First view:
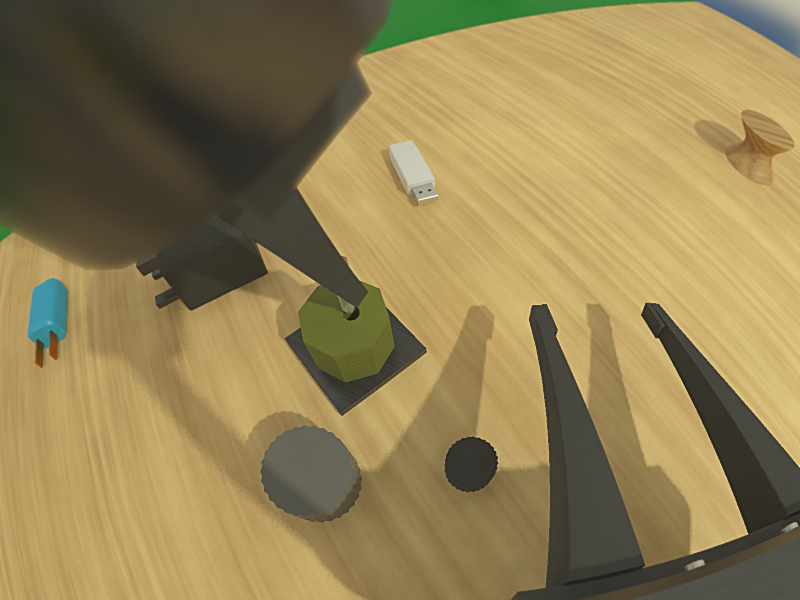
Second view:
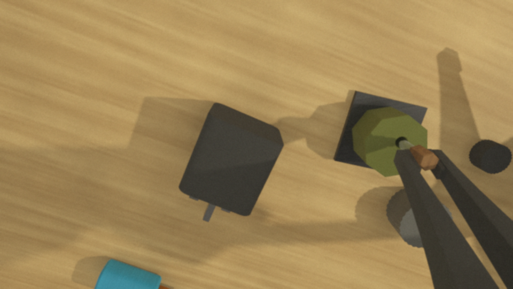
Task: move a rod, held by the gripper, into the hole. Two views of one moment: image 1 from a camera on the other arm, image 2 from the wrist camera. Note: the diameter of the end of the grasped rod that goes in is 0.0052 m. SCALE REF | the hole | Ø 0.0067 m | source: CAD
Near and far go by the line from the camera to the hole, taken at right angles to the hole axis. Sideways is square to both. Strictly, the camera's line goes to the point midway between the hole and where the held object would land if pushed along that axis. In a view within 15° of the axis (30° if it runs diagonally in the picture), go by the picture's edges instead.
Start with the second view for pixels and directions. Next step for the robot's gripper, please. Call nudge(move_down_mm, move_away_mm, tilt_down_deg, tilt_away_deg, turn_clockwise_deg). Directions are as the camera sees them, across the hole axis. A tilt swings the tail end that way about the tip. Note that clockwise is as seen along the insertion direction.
nudge(-0.3, 0.3, 0, 0, 0)
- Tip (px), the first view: (349, 310)
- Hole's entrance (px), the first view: (351, 312)
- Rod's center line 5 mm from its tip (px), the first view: (347, 303)
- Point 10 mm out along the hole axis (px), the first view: (346, 298)
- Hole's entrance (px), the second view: (401, 142)
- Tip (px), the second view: (401, 143)
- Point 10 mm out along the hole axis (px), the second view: (409, 148)
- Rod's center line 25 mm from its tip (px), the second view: (424, 158)
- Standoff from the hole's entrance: 1.2 mm
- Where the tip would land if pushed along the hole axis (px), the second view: (400, 142)
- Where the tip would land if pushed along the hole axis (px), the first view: (350, 312)
